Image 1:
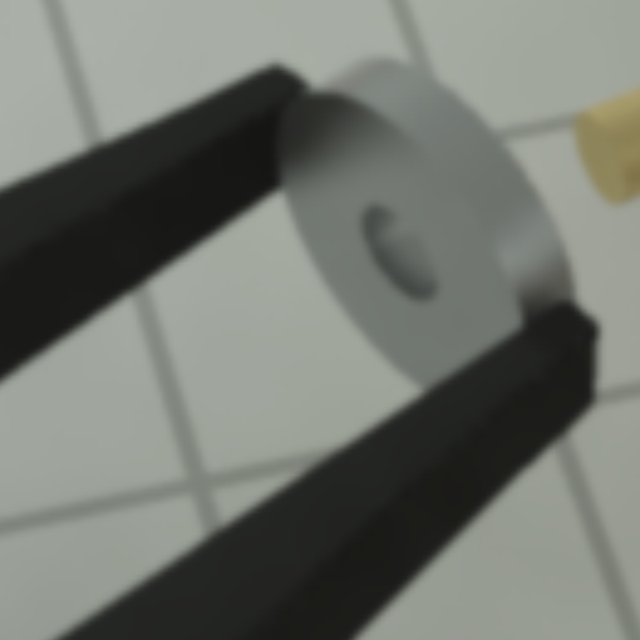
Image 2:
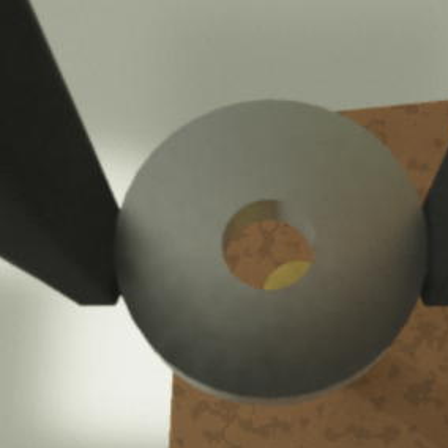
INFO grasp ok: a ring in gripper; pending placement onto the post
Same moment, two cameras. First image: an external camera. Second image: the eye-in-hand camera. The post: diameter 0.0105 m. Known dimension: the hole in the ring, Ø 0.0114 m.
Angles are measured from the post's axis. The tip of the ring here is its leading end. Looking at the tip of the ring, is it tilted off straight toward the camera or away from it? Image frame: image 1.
Away
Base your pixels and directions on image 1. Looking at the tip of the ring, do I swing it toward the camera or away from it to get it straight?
Toward
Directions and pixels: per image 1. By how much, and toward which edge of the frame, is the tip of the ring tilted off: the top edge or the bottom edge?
11° toward the top edge
